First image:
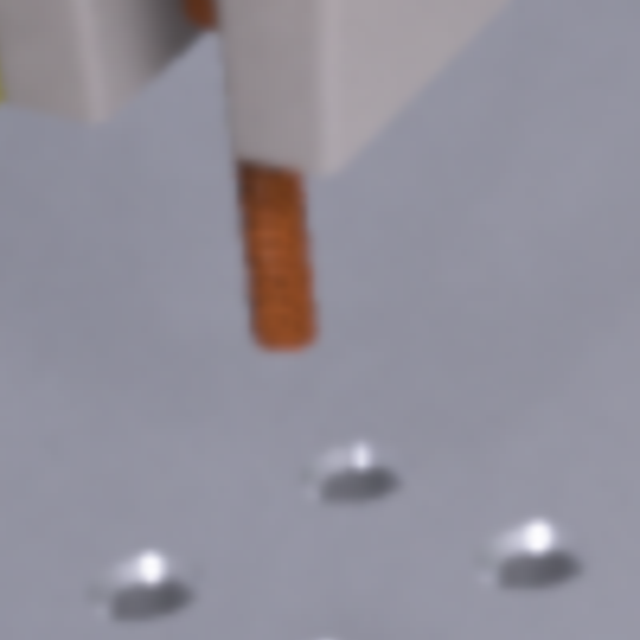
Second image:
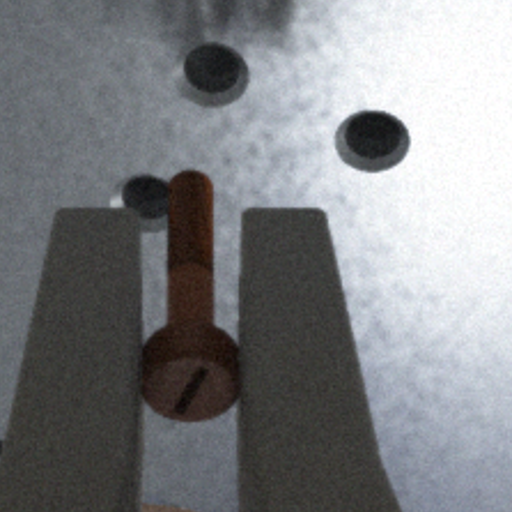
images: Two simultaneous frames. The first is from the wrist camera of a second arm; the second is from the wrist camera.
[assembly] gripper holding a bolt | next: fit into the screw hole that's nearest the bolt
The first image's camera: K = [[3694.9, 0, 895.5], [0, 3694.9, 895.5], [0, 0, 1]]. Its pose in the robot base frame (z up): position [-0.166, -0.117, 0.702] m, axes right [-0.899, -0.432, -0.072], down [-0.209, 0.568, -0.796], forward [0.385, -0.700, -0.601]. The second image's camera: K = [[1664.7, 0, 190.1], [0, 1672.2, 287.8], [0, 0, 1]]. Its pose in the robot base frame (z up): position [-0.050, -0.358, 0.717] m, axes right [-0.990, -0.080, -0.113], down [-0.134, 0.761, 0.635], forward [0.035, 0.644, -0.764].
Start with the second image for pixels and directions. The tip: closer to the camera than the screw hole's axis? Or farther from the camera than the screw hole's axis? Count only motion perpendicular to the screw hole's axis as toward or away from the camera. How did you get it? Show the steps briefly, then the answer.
The second image: tip at (190, 186), screw hole at (210, 74)
The first image: tip at (285, 336), screw hole at (356, 473)
Let g be the gap along the axis, d the offset away from the second image's camera, and s the offset to the right in the second image
s ≈ 0.1 mm
In the second image it looks 9.7 mm out along the axis: 0.54 g + 0.84 d = 9.7
In the first image it looks 8.5 mm out along the axis: 0.87 g - 0.37 d - 0.33 s = 8.5
Solving: g = 11.6 mm, d = 4.1 mm
Final answer: Farther
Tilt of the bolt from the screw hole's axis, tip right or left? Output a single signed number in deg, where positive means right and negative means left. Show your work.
Tip at (190, 186)
20 mm back along its center line: (190, 345)
If it were straight, that would be at (161, 339)
The difference has a component of 29.8 px right
At about 12.88 px/mm, that's 29.8 / 12.88 = 2.3 mm
Its tail end leans asin(2.3 / 20) = 7° that way, so its tip points left
Final answer: -7
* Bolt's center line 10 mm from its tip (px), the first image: (270, 186)
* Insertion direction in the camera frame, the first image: [0.07, 0.80, 0.60]
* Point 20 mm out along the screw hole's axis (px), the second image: (184, 207)
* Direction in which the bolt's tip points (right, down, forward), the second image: [0.00, -0.66, 0.75]
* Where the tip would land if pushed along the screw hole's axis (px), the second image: (204, 112)
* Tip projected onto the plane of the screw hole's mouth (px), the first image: (317, 506)
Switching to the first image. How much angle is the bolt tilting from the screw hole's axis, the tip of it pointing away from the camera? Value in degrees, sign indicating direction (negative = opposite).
5
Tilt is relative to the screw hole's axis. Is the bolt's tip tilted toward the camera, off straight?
No.
